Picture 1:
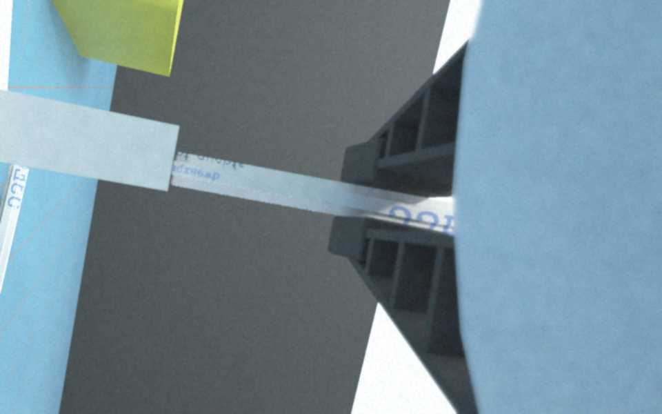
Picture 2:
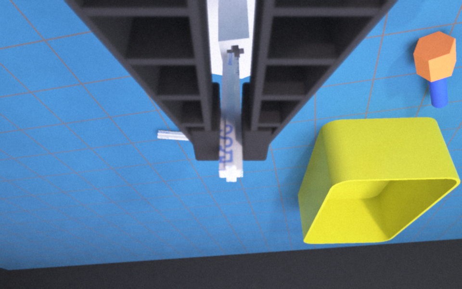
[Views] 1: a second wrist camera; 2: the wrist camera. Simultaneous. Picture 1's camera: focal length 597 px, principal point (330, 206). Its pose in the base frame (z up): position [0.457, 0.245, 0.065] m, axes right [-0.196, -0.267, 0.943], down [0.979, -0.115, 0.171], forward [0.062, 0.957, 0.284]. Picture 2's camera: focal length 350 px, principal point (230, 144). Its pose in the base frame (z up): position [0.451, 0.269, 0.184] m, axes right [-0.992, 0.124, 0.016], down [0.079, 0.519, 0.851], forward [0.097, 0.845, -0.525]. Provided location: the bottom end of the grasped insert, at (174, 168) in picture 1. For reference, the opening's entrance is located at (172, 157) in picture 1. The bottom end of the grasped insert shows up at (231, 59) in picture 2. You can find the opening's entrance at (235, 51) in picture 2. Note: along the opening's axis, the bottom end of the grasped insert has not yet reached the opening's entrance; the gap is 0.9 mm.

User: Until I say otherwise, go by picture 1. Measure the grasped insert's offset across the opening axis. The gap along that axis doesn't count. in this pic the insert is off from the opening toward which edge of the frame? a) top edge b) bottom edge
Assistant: b
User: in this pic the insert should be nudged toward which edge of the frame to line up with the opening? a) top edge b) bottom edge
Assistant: a
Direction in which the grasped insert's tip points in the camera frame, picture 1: [-0.98, -0.18, -0.04]
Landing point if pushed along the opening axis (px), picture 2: (230, 58)
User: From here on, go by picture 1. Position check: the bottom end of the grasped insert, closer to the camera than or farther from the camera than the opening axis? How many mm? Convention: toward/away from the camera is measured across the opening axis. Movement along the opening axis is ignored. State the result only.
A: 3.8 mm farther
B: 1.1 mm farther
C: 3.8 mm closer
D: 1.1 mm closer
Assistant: A
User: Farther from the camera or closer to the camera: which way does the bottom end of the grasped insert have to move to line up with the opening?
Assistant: Closer
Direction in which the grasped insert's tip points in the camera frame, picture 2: [0.00, -0.70, 0.71]
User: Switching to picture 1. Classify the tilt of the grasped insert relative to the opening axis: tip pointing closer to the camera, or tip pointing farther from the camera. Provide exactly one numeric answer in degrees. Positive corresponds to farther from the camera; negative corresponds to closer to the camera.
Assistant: 14
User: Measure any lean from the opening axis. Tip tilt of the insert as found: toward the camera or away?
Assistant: As found, the tip is tilted 14° away from the camera.
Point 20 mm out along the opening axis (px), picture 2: (236, 85)
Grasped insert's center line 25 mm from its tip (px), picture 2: (231, 92)
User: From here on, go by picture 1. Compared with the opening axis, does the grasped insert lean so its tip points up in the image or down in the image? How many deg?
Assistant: 0 degrees
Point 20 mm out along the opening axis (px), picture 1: (262, 174)
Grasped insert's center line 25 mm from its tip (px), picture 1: (284, 188)
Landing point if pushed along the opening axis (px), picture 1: (170, 167)
